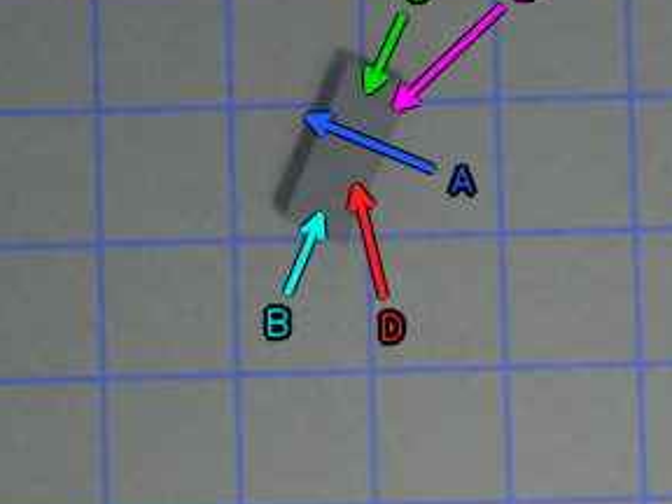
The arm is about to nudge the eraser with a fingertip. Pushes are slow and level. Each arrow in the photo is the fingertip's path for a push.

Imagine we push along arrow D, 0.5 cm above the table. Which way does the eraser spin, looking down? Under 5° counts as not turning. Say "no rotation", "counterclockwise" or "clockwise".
clockwise
